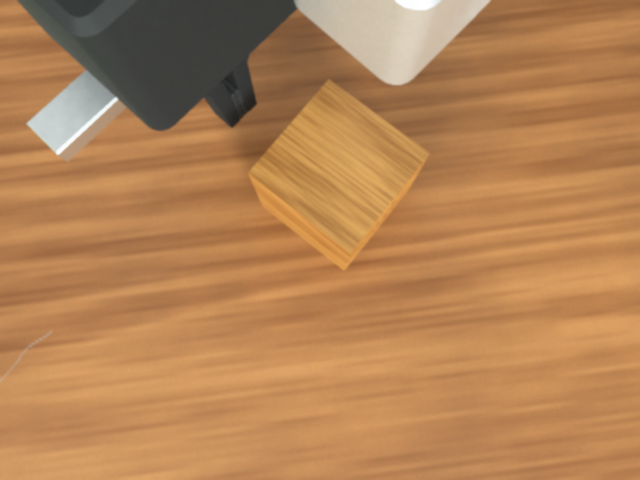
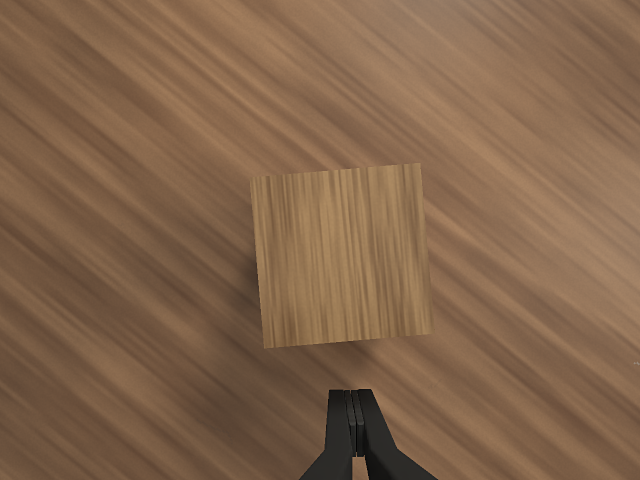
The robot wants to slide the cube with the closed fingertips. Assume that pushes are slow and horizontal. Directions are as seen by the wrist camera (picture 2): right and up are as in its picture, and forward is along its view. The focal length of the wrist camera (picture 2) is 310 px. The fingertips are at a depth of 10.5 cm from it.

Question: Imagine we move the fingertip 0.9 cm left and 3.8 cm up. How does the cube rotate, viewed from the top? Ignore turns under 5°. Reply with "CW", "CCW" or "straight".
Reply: CW
